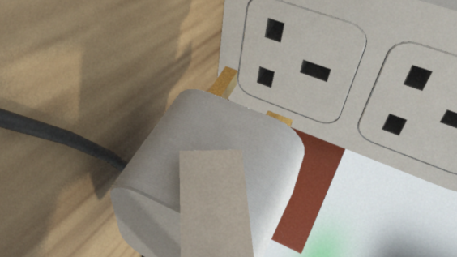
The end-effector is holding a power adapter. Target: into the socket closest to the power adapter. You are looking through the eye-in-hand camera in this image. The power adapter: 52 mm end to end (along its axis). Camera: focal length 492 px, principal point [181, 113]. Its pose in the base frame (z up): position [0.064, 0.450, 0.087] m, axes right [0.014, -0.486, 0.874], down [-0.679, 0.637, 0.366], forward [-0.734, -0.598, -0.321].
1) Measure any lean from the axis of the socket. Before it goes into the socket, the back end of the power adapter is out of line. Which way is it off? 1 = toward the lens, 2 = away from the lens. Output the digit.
2
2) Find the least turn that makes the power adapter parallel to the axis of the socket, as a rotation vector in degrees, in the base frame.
[0, 0, -4]
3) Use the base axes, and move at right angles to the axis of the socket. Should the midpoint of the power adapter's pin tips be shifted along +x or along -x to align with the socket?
-x
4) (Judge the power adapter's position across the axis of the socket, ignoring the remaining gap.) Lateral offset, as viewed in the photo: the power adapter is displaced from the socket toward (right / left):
Left
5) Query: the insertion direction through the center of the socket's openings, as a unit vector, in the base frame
[0.00, -1.00, 0.00]
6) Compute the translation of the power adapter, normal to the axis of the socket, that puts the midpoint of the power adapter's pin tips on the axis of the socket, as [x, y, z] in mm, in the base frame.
[-3.8, 0.0, 1.7]
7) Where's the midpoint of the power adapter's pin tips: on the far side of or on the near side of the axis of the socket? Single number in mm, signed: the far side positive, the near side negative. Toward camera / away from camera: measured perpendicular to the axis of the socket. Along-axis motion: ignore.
-3.2
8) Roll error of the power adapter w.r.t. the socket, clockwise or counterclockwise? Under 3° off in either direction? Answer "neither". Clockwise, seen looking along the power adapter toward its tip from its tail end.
neither
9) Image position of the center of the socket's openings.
[294, 63]
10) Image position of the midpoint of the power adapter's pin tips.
[257, 109]
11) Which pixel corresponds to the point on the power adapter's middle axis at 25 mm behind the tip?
[222, 169]
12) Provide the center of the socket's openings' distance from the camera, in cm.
18.0 cm
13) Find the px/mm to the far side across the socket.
2.2
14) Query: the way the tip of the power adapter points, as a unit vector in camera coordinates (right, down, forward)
[0.48, -0.68, 0.55]
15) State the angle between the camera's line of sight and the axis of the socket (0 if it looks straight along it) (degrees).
41
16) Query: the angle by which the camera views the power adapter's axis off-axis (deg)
52
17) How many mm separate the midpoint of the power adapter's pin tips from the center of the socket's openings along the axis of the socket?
30.7 mm
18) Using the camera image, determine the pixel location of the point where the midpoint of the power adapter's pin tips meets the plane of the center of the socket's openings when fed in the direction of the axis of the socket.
[292, 53]
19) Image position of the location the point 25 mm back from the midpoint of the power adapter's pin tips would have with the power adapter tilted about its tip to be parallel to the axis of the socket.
[222, 165]
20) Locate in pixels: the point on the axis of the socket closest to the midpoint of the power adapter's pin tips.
[260, 119]
